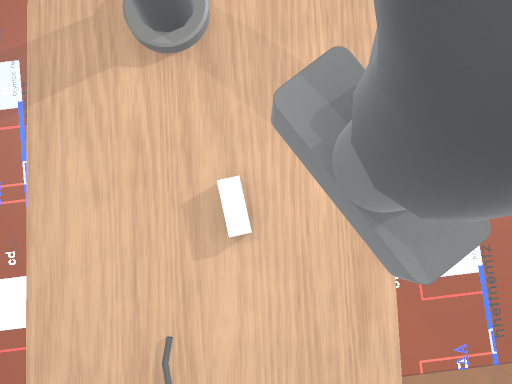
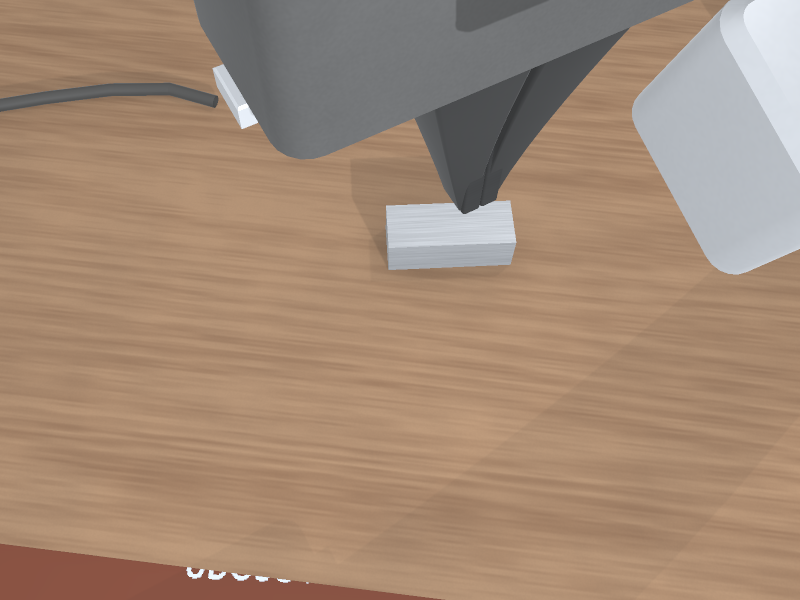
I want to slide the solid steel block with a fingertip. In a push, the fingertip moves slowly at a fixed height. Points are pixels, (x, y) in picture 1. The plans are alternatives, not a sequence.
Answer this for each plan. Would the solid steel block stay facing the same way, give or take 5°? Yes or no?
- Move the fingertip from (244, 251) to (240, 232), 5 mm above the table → Yes
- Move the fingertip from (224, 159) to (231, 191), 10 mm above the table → Yes
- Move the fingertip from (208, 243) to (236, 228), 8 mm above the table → No
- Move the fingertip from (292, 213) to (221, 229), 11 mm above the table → No
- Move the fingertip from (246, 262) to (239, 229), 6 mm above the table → Yes
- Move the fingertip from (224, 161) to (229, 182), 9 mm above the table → Yes
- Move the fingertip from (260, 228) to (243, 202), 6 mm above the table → Yes
